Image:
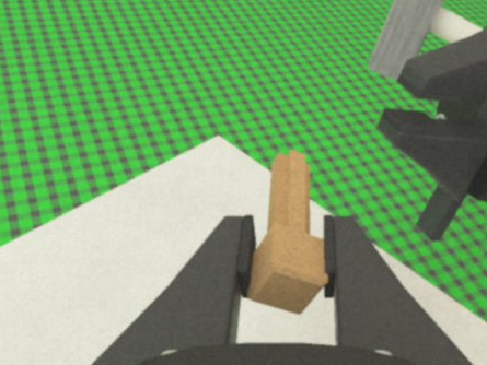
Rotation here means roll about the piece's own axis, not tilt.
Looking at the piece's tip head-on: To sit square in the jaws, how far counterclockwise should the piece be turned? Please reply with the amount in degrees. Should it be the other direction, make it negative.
-27

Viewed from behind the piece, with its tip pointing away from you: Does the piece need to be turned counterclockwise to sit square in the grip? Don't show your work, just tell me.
yes

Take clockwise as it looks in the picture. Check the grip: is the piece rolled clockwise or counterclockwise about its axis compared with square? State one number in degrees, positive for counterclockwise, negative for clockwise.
-27

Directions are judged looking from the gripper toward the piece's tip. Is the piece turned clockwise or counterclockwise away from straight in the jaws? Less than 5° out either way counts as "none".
clockwise

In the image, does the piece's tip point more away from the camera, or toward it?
away
